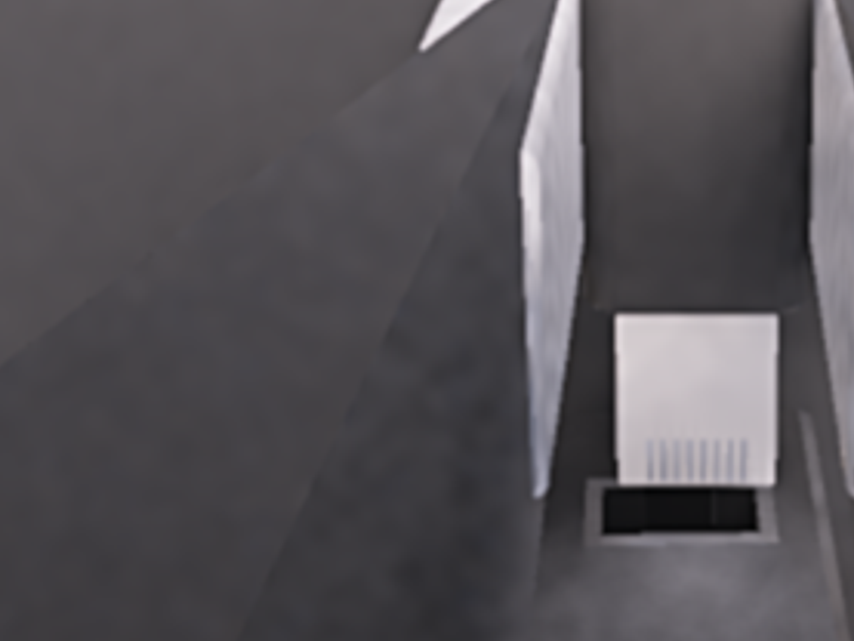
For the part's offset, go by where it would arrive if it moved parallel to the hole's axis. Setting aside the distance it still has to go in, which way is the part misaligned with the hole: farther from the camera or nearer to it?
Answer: Farther
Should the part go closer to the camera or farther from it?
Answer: Closer
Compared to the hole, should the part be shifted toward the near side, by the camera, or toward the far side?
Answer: Toward the near side, 2.7 mm.
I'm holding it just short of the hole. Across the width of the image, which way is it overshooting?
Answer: To the right.
